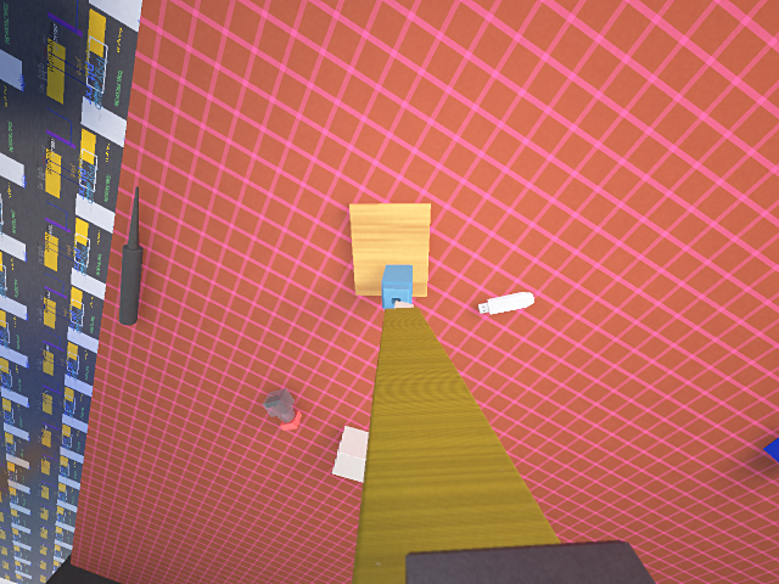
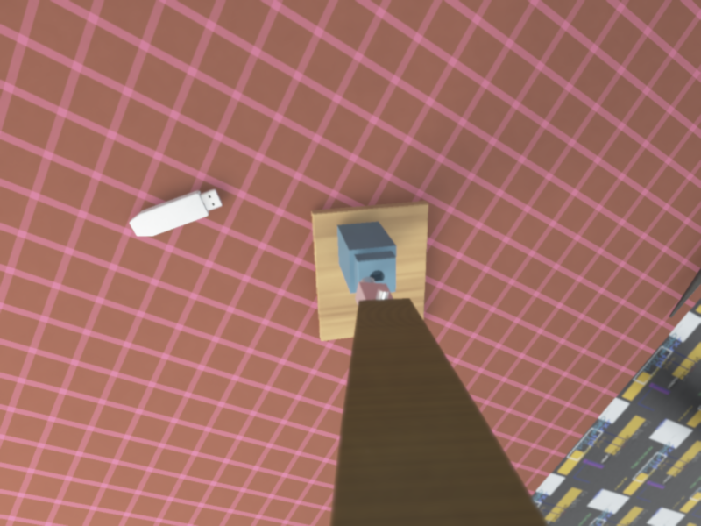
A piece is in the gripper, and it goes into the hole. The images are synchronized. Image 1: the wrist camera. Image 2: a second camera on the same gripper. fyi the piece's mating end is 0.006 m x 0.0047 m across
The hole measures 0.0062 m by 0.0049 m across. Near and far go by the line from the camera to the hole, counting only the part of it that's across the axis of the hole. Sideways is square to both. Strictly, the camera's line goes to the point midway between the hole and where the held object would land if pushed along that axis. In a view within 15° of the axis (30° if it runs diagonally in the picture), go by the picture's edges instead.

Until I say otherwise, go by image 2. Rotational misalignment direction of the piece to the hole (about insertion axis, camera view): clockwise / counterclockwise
clockwise
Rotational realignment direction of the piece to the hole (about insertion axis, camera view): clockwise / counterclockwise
counterclockwise
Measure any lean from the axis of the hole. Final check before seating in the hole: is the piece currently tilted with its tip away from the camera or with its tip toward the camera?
It is tilted with its tip 4.8° toward the camera.
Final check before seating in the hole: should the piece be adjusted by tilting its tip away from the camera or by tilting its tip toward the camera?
It should be adjusted by tilting its tip 4.8° away from the camera.
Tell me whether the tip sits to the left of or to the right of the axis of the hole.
Left
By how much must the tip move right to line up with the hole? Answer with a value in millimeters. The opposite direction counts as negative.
4.5
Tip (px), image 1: [403, 304]
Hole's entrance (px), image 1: [396, 300]
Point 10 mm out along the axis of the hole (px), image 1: [395, 308]
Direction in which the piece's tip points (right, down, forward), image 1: [0.12, -0.33, 0.94]
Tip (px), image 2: [367, 282]
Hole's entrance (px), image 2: [377, 277]
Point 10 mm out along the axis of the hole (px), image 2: [383, 288]
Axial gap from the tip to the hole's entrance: 4.0 mm
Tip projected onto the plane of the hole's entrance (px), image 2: [364, 278]
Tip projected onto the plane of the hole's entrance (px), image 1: [404, 301]
